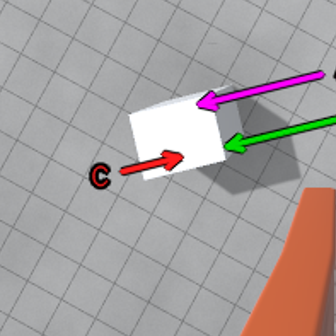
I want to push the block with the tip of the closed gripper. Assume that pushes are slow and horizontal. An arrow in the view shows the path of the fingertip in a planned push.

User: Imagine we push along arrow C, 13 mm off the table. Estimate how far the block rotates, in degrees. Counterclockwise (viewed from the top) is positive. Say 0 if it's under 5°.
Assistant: 28
